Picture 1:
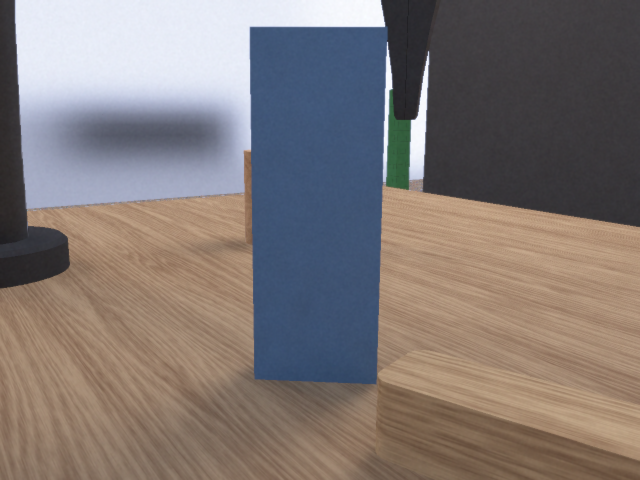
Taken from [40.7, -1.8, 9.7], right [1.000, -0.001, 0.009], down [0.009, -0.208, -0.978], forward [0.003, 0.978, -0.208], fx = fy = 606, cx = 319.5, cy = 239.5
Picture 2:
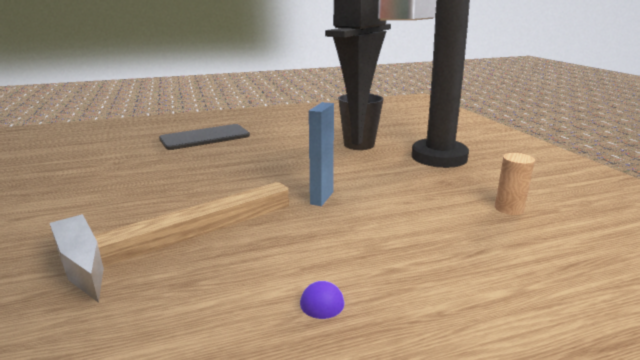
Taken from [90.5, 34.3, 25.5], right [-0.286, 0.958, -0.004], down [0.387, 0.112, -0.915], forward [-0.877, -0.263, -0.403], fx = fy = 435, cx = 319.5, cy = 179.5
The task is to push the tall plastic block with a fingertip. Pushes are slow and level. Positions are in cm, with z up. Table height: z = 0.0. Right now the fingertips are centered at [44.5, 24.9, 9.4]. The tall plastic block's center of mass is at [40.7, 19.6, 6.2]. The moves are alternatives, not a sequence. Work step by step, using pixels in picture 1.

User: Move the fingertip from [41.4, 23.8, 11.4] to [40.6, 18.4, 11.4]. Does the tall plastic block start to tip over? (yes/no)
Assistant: Center of mass: [318, 211]
Path: [336, 69] to [314, 58]
The push is 11.4 cm up, and the edge of the base is 0.9 cm past the center of mass.
Tipping takes table friction over about 0.1, and most tables have more.
Answer: yes

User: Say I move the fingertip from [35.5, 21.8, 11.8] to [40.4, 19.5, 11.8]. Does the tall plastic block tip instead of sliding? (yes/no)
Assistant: Center of mass: [318, 211]
Path: [180, 52] to [309, 47]
The push is 11.8 cm up, and the edge of the base is 1.9 cm past the center of mass.
Tipping takes table friction over about 0.2, and most tables have more.
Answer: yes
